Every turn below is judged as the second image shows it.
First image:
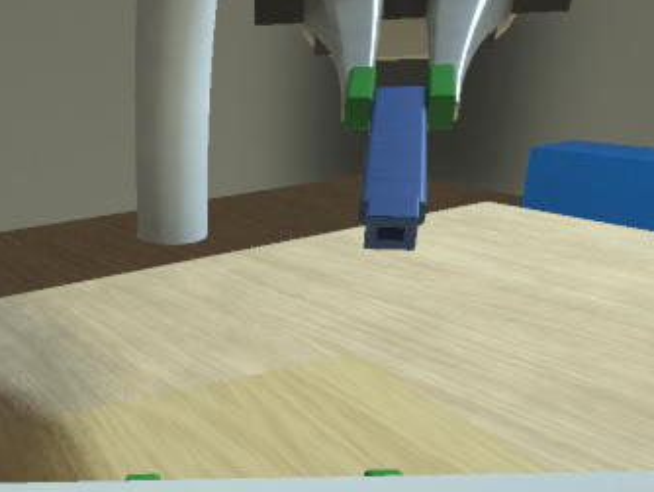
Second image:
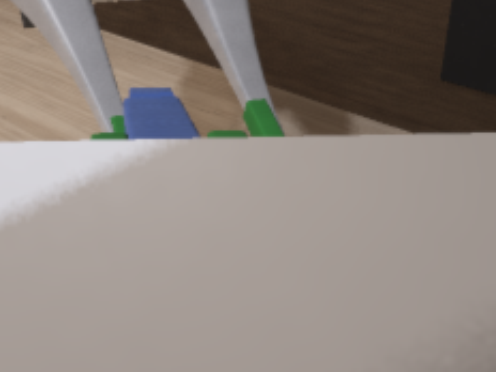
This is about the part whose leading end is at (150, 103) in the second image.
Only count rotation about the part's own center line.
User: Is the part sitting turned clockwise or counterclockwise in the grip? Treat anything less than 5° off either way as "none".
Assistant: none
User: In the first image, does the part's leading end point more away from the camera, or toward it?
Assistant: toward
